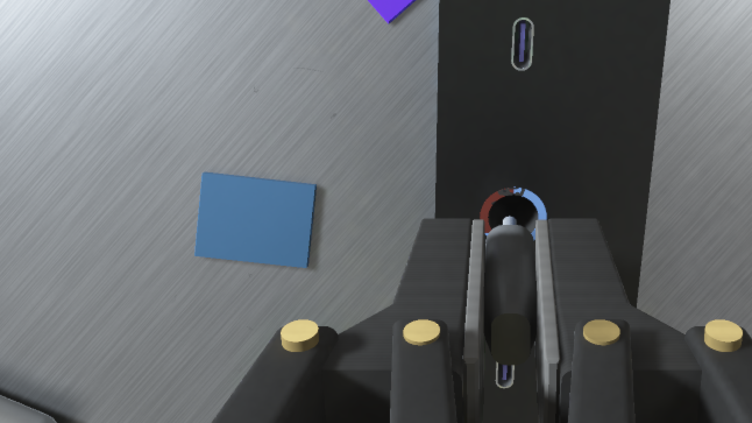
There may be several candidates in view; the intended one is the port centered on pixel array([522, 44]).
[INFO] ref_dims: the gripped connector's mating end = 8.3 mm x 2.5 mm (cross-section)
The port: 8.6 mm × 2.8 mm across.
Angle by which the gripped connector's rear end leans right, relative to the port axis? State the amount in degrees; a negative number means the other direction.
-2
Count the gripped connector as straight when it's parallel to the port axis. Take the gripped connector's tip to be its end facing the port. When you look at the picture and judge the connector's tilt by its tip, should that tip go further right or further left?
The tip should go further left.
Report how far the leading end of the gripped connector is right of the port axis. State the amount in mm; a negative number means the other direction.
-5.7
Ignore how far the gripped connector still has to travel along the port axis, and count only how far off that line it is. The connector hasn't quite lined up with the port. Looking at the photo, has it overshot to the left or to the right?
It has overshot to the left.
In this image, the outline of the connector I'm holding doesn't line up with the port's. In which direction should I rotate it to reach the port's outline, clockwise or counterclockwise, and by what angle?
Clockwise, 3°.
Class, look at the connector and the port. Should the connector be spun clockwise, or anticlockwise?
clockwise
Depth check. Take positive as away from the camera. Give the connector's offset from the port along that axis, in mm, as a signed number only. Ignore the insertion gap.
+34.6
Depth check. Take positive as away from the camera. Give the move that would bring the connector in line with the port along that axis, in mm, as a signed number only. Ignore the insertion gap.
-34.6
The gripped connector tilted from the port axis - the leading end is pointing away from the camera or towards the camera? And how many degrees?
towards, 1 degree
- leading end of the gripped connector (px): (509, 236)
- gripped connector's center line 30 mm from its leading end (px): (510, 338)
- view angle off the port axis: 16 degrees
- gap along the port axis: 2.8 mm
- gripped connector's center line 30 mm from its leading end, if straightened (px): (516, 333)
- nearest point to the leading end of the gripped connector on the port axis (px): (523, 48)
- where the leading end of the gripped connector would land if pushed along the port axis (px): (509, 228)
